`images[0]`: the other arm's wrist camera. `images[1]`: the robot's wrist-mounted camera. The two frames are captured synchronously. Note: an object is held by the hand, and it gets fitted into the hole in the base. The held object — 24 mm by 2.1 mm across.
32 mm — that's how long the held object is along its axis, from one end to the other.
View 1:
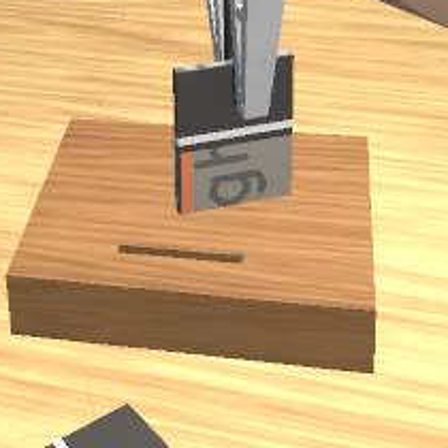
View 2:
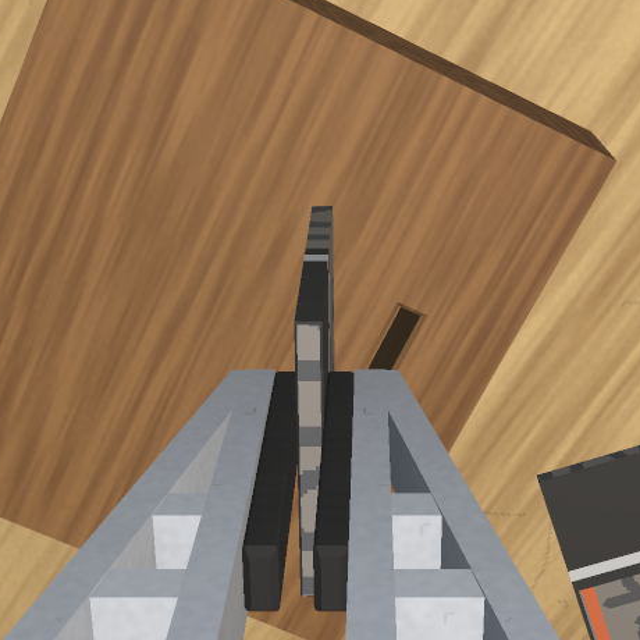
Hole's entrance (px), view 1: [178, 252]
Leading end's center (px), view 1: [233, 202]
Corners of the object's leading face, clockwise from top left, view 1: [175, 209], [287, 189], [291, 195], [179, 215]
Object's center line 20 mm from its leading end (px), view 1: [233, 115]
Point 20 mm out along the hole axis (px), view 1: [175, 165]
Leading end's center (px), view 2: [324, 315]
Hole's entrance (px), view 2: [361, 402]
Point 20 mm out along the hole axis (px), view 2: [360, 495]
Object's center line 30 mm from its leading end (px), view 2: [312, 453]
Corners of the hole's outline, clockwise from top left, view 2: [399, 307], [420, 317], [326, 491], [306, 482]
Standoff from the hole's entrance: 6.2 mm
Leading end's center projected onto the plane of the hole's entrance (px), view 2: [326, 294]
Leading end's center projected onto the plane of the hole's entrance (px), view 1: [234, 228]

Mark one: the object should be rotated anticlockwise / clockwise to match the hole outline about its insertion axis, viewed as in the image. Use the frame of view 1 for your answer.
clockwise

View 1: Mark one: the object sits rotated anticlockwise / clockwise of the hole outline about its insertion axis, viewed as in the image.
anticlockwise

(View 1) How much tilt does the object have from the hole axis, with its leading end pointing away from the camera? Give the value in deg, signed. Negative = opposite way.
0

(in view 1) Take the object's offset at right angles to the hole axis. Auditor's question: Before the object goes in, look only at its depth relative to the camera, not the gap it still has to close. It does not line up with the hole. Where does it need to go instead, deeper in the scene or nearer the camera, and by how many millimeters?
Nearer the camera, 8.0 mm

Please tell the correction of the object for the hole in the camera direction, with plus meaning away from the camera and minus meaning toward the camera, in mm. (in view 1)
-8.0 mm
